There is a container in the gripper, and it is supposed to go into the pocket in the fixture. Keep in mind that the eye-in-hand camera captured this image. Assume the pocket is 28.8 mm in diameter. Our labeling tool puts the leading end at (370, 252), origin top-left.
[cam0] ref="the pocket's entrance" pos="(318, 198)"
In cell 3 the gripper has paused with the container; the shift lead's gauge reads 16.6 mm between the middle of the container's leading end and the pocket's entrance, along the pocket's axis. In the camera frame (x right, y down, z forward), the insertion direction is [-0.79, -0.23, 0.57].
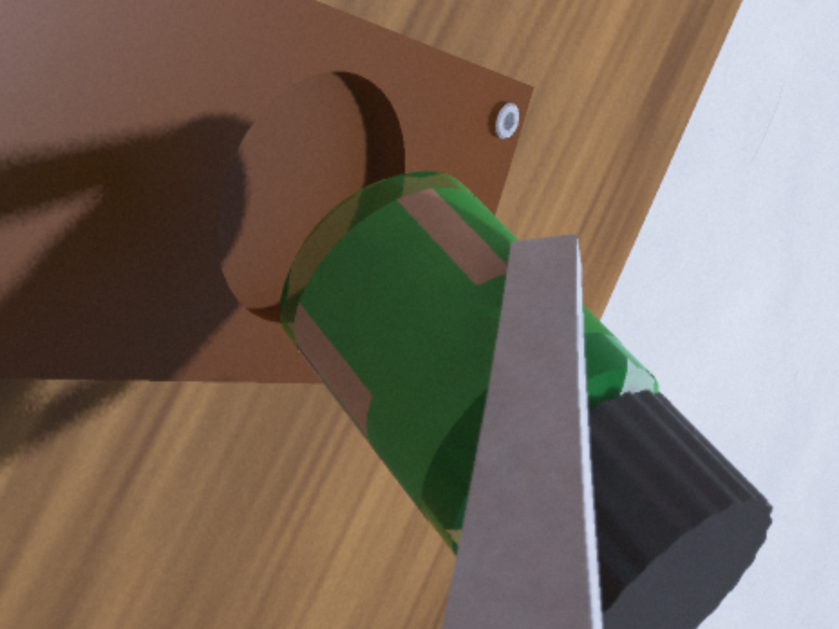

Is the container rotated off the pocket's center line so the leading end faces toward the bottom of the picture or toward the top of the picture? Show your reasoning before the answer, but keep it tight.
Leading end at (370, 252)
30 mm back along its center line: (563, 473)
If it were straight, that would be at (634, 355)
The difference has a component of 135.9 px toward the bottom of the picture
At about 12.22 px/mm, that's 135.9 / 12.22 = 11.1 mm
Its back end leans asin(11.1 / 30) = 22° that way, so its leading end points toward the top of the picture
Answer: Up
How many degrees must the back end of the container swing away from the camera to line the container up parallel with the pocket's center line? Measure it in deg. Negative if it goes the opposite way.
+1
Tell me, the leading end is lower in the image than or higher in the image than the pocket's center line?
Lower
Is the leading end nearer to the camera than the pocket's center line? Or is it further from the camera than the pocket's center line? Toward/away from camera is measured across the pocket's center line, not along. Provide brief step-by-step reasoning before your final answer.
Leading end at (370, 252), pocket at (318, 198)
Gap along the axis ≈ 16.6 mm
Pushed straight in, it lands at (253, 206)
Its miss has a component of 57.0 px nearer to the camera
Scale that way ≈ 6.33 px/mm
Offset = 57.0 / 6.33 = 9.0 mm
Answer: Nearer
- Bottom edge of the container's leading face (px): (314, 322)
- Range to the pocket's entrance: 14.0 cm
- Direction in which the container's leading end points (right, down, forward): [-0.59, -0.55, 0.59]
